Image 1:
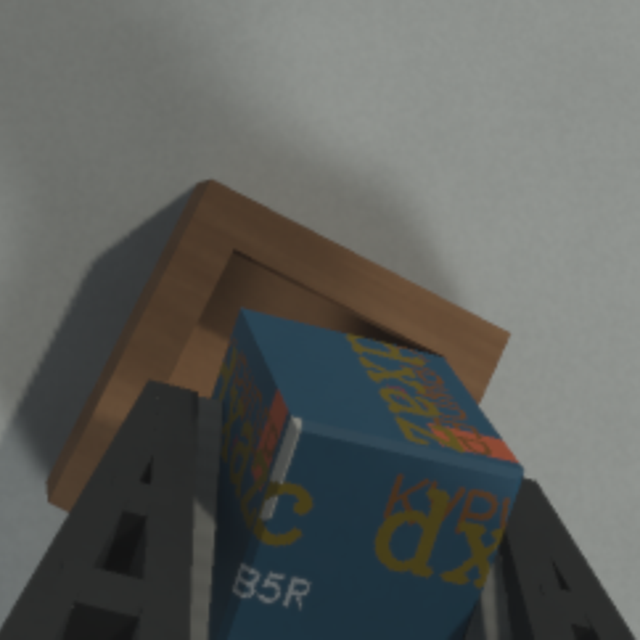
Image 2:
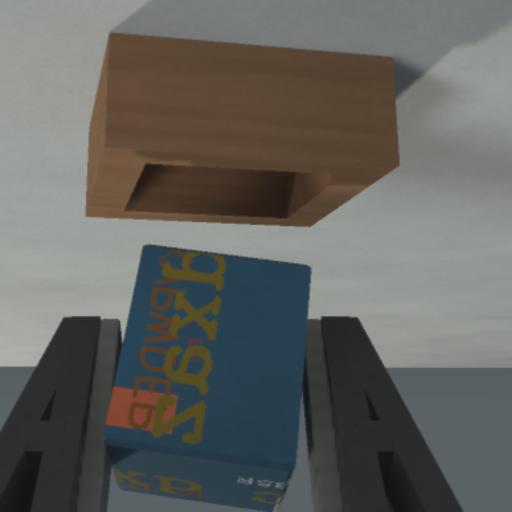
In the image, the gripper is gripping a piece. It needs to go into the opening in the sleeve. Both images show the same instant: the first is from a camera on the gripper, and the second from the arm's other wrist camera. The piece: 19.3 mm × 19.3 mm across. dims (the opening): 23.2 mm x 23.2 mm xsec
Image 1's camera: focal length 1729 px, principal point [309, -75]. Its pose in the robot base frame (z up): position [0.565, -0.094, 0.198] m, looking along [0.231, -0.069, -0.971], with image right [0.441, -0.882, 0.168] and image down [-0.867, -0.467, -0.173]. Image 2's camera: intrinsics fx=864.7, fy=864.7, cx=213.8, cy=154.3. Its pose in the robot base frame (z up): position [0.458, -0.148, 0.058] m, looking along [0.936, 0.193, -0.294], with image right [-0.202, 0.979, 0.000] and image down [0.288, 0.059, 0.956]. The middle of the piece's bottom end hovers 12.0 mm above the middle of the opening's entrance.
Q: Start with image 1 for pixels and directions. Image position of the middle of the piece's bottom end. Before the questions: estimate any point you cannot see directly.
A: [308, 431]
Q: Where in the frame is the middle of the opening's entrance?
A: [286, 415]
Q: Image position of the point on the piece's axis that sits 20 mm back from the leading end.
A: [362, 545]
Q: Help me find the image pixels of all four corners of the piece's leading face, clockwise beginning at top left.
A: [243, 313], [433, 359], [369, 544], [180, 504]
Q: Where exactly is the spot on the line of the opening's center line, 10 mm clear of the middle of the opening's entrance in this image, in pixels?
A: [304, 426]
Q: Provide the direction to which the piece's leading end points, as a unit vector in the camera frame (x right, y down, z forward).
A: [-0.21, -0.16, 0.96]
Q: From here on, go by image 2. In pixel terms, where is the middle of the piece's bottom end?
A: [224, 288]
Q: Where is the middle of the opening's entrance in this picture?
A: [224, 194]
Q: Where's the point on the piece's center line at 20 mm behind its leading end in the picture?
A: [201, 453]
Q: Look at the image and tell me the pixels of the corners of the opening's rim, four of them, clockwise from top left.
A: [145, 163], [343, 174], [287, 218], [123, 210]
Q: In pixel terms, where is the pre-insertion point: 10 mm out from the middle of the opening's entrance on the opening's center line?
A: [225, 272]
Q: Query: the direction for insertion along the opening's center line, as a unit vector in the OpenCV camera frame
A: [0.00, -0.96, 0.29]
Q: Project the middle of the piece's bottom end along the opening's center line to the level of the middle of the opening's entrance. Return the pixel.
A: [224, 193]
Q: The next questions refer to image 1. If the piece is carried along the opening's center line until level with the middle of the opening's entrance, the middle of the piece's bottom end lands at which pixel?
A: [286, 417]
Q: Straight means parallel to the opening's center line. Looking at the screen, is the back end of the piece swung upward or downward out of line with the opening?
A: downward
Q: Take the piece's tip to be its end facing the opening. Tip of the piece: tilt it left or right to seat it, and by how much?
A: Right by 3°
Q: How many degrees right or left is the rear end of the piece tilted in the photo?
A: 3° right.
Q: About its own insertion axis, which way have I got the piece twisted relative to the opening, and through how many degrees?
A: Counterclockwise, through 12 degrees.
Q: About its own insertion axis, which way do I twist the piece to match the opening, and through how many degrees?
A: Clockwise, through 12 degrees.
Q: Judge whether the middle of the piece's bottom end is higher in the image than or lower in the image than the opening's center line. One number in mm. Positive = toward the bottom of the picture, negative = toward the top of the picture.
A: 0
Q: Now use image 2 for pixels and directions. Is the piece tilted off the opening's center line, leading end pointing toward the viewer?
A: No
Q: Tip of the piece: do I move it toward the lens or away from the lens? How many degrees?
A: Toward the lens, 18°
